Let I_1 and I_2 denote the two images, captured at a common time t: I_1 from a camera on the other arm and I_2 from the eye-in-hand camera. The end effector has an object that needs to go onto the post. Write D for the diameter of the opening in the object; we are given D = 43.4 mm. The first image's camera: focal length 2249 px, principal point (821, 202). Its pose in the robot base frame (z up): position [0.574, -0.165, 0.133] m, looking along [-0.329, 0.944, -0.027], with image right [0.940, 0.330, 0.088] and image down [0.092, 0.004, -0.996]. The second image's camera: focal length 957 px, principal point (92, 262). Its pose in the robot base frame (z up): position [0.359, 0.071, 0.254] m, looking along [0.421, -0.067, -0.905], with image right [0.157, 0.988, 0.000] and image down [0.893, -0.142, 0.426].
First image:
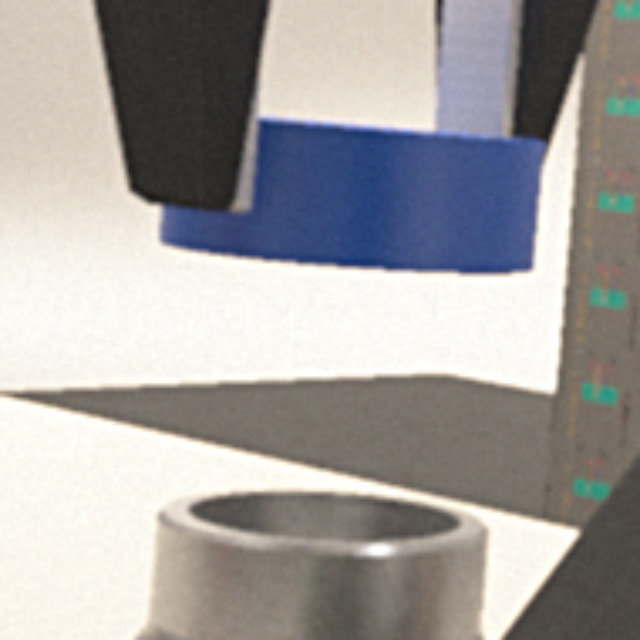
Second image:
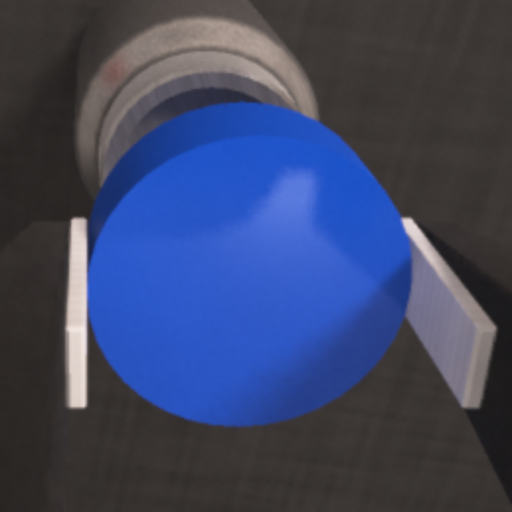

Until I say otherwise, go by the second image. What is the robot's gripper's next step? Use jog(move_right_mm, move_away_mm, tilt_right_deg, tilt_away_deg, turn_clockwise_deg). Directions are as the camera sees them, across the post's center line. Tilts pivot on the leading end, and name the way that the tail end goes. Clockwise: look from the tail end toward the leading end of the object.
jog(-0.5, 0.0, 0, 0, 0)
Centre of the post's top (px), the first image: (326, 515)
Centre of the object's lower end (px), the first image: (349, 256)
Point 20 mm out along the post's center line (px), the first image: (339, 358)
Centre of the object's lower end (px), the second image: (233, 244)
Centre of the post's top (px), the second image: (207, 174)
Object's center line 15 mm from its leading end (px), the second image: (247, 286)
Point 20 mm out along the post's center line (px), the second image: (220, 214)
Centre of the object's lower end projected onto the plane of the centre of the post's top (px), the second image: (210, 174)
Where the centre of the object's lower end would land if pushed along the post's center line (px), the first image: (328, 514)
